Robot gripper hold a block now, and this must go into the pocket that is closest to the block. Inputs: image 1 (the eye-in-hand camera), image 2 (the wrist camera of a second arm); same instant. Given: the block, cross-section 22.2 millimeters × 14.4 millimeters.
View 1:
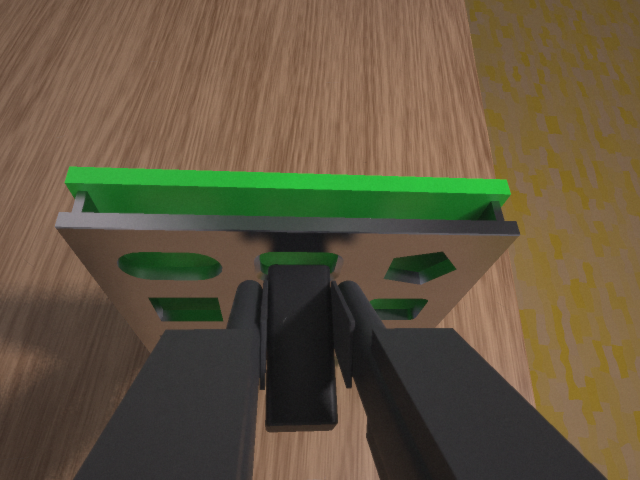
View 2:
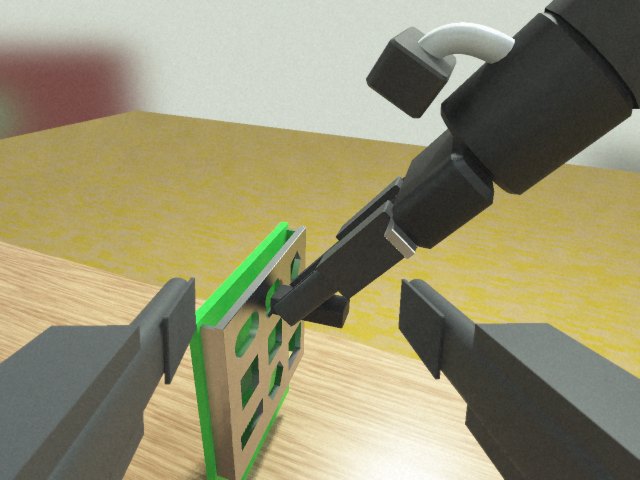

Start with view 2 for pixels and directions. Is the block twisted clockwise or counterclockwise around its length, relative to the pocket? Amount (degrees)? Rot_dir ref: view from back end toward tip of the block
0.0 degrees
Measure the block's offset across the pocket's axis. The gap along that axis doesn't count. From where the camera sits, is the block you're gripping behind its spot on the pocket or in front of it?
Behind
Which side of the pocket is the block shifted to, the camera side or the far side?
The far side, 0.8 mm.
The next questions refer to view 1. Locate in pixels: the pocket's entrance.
[298, 268]
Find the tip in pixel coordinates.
[298, 272]
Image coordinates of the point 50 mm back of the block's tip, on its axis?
[300, 415]
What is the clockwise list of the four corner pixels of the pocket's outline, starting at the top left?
[259, 254], [340, 255], [333, 280], [260, 279]
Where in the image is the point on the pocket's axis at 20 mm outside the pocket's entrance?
[299, 319]
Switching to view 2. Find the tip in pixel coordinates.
[275, 298]
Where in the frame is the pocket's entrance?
[274, 296]
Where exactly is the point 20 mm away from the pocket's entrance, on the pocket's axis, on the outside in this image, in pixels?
[299, 302]
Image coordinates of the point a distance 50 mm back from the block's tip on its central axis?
[340, 311]
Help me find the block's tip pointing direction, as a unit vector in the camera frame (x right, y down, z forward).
[-0.96, -0.16, 0.25]
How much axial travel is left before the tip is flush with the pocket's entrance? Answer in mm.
1.2 mm
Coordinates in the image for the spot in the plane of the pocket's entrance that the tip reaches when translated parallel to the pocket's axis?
[274, 298]
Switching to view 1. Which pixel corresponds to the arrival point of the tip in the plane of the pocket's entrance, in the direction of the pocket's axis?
[298, 269]
